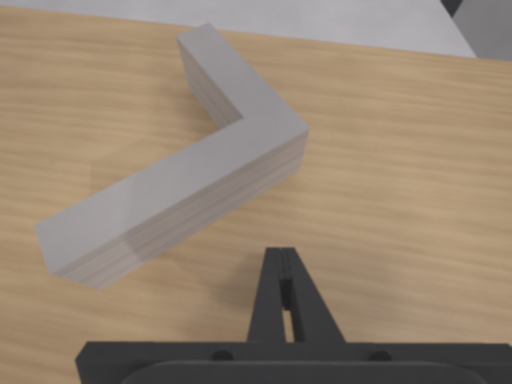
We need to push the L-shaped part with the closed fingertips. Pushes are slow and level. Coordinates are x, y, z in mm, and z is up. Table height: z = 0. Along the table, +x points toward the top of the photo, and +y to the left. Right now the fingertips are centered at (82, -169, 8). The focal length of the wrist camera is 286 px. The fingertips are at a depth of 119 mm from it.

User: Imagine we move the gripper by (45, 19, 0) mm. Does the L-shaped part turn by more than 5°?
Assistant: Yes.

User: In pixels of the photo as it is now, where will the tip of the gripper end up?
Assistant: (237, 168)

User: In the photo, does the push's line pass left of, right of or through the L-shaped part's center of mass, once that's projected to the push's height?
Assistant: Right of it

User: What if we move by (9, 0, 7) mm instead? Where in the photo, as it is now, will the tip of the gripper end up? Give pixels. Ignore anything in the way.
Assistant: (280, 236)
